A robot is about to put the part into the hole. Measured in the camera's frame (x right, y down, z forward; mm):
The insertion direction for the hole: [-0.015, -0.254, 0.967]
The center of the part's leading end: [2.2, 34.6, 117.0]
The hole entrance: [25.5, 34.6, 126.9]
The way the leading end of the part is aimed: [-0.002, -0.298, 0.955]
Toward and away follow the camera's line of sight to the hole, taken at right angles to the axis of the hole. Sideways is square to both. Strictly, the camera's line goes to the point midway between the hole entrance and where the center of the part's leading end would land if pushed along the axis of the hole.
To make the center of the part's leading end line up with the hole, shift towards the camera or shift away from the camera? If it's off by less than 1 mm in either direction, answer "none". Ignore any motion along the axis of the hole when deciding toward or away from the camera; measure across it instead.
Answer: Away
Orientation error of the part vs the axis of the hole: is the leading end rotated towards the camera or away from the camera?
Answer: Towards
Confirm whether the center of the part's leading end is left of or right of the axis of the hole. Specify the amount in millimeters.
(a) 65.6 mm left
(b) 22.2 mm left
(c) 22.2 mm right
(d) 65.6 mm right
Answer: b
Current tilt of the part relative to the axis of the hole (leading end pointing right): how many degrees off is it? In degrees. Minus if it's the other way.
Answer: 1.3
